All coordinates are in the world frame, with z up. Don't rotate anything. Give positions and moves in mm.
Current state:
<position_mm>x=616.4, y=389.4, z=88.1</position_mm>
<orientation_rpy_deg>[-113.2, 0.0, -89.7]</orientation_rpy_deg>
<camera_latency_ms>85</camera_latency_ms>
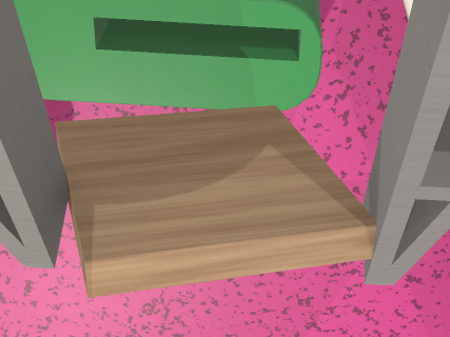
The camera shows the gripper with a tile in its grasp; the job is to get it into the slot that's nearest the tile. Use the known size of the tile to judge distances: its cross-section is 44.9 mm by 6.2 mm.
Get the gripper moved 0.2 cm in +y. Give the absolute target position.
x=616.4, y=391.4, z=88.1
